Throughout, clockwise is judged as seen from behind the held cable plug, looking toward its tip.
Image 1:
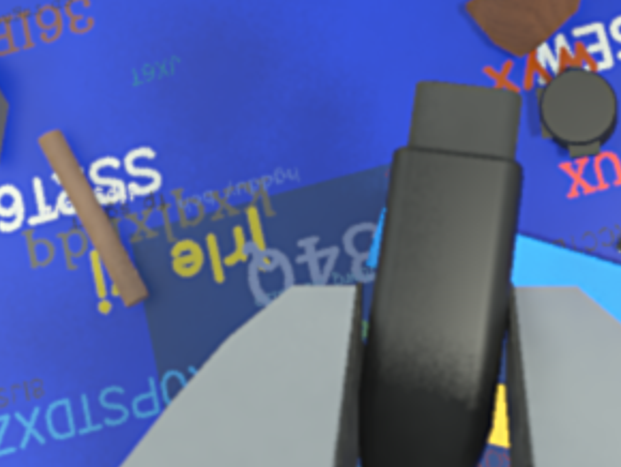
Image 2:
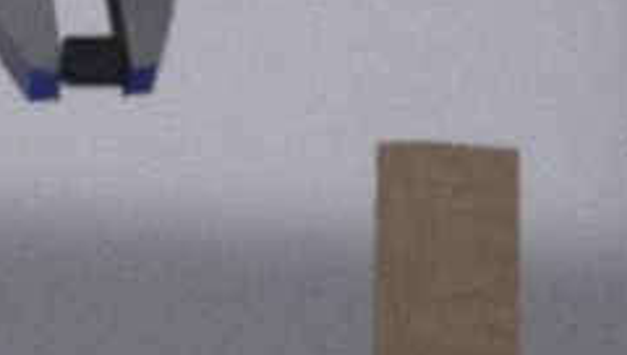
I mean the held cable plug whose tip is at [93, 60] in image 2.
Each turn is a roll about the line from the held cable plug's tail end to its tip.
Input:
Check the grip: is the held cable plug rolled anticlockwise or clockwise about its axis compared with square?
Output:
Anticlockwise
